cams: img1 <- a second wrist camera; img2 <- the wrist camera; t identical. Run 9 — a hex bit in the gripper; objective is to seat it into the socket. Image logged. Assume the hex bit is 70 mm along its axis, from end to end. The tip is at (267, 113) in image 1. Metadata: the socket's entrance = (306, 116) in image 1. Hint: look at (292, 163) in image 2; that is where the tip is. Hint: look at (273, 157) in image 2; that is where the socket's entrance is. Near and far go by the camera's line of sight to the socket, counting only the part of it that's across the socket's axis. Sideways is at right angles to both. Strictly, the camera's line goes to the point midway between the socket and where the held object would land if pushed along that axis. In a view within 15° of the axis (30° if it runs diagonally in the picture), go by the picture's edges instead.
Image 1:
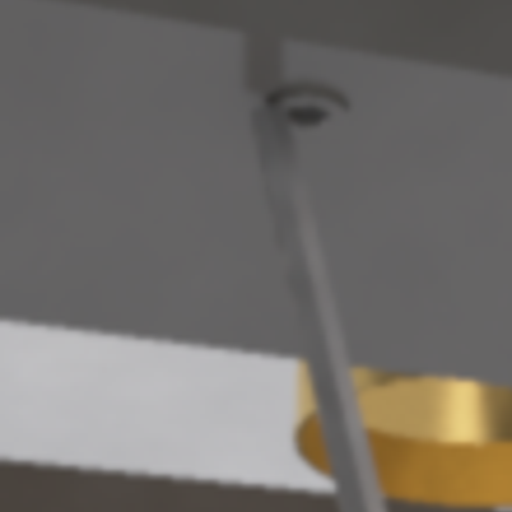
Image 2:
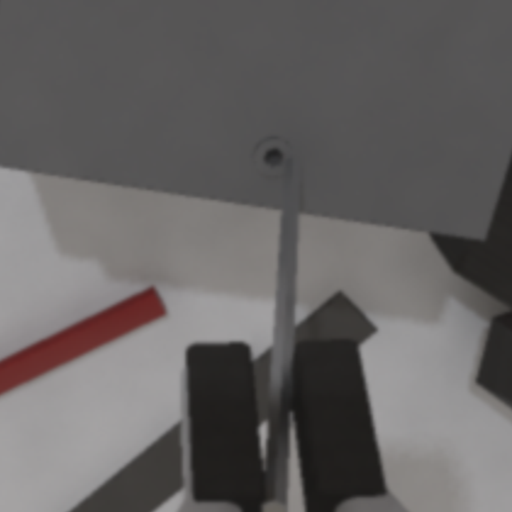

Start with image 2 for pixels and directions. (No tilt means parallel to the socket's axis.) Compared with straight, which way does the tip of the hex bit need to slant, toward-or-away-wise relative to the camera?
Away from the camera
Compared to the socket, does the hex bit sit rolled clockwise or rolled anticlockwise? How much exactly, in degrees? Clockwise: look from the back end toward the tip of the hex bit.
Can't tell exactly from this view: somewhere between 3° clockwise and 29° anticlockwise. I'd look again from closer, or from another side.
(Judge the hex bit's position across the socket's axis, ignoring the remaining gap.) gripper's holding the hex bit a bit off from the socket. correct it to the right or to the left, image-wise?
to the left
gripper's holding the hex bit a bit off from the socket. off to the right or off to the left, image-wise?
to the right
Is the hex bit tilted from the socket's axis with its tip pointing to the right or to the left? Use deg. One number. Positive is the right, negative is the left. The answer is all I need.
15
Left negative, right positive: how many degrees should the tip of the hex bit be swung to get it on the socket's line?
-15°
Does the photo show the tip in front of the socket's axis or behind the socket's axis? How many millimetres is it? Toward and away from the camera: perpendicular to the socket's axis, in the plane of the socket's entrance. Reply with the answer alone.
behind, 2.2 mm
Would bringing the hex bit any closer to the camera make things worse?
No
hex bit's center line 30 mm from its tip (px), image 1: (346, 442)
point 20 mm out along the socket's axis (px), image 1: (301, 350)
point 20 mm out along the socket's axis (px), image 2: (295, 208)
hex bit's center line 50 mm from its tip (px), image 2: (281, 381)
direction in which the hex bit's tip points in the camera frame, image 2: [0.10, -0.47, 0.88]
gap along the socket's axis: 0.5 mm
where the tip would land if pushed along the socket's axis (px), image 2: (292, 162)
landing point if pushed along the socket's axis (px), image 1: (267, 108)
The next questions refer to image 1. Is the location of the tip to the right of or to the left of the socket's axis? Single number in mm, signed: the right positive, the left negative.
-3.1
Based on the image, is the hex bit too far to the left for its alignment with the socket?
Yes
